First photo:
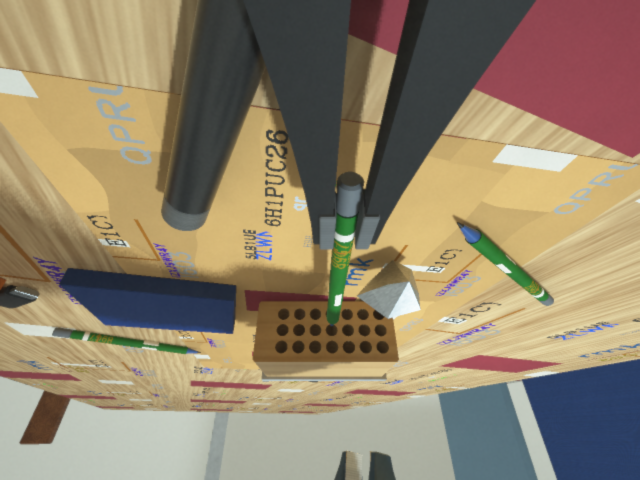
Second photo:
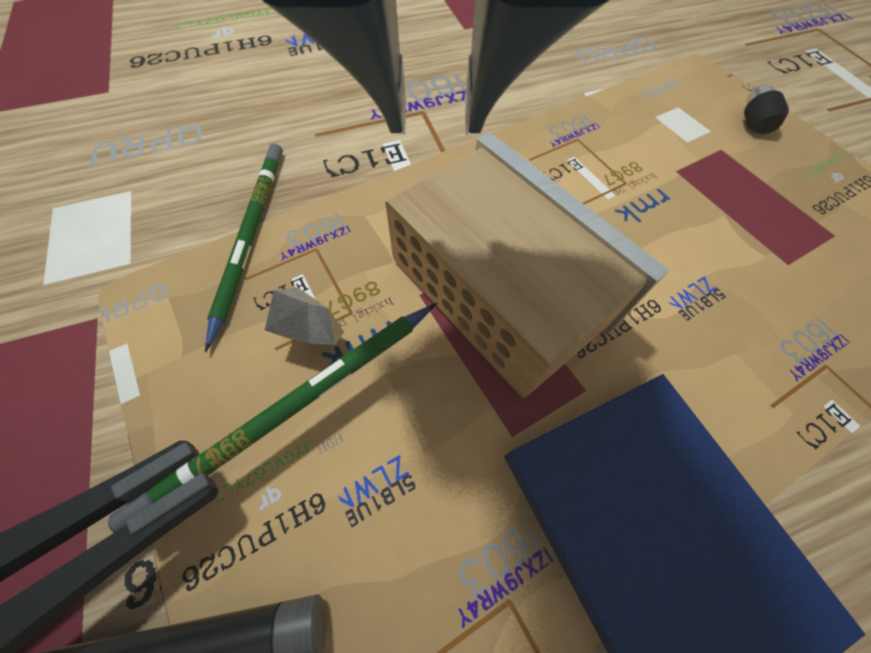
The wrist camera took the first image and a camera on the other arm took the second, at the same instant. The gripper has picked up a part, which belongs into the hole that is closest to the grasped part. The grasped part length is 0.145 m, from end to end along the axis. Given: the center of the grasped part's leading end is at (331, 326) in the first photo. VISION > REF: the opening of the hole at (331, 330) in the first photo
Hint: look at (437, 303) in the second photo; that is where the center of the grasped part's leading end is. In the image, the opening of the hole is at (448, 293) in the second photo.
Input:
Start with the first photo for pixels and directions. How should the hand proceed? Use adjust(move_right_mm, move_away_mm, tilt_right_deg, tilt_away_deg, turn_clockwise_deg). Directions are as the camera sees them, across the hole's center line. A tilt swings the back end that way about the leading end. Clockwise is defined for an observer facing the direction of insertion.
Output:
adjust(0.3, -0.6, 0, 0, 0)
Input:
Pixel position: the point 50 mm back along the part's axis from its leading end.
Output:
(335, 299)
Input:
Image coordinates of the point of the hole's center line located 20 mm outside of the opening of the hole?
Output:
(332, 321)
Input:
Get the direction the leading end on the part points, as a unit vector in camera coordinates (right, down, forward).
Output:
[-0.01, 0.56, 0.83]
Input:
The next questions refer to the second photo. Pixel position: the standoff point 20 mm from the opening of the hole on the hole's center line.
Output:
(414, 317)
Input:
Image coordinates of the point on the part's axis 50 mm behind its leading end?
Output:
(345, 366)
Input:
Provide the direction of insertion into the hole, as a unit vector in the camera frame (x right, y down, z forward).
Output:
[0.78, -0.56, 0.30]
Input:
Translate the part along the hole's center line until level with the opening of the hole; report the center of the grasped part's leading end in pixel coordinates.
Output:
(449, 294)
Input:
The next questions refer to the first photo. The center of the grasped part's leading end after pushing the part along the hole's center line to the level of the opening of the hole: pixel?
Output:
(331, 329)
